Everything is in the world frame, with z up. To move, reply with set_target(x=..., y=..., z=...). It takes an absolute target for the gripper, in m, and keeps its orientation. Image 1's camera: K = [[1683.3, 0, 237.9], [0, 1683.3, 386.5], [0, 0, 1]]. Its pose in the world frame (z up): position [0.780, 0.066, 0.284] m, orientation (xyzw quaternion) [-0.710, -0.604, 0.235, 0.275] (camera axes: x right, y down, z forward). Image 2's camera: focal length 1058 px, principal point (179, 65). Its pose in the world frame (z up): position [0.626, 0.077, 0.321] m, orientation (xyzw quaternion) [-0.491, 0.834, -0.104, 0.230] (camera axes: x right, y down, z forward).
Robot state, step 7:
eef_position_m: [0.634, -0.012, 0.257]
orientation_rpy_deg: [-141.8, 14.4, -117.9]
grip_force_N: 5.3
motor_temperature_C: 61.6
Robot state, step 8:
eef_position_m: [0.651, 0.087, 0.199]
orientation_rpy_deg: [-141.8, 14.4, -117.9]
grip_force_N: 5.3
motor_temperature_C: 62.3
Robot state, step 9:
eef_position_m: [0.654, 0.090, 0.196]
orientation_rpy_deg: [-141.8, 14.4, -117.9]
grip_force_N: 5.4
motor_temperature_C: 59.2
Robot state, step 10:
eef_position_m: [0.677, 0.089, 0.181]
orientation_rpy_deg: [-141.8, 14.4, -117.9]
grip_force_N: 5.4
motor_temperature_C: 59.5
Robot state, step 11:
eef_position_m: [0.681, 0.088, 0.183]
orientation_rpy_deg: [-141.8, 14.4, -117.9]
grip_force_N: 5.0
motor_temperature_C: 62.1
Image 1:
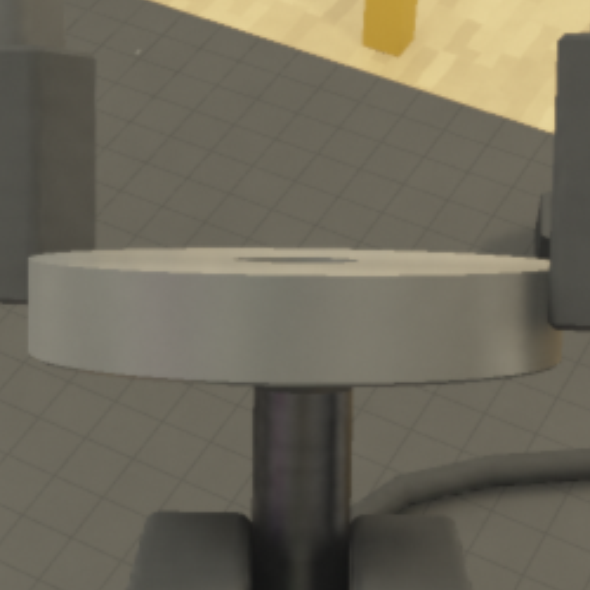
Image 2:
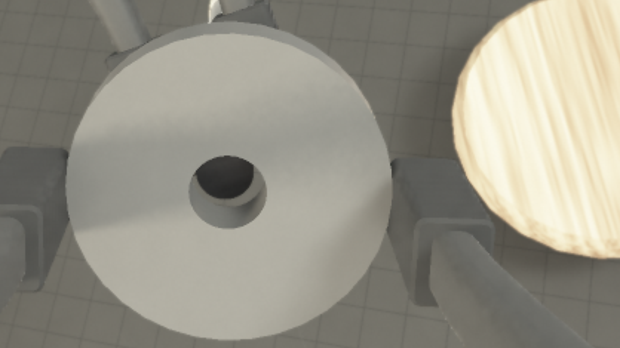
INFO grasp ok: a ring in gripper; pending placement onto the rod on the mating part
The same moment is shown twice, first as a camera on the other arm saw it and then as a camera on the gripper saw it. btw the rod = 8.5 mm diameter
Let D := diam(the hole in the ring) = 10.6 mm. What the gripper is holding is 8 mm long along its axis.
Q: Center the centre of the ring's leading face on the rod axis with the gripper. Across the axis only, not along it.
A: set_target(x=0.681, y=0.089, z=0.182)
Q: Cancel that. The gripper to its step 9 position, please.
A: set_target(x=0.654, y=0.090, z=0.196)
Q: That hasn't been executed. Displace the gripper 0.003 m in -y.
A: set_target(x=0.681, y=0.085, z=0.183)
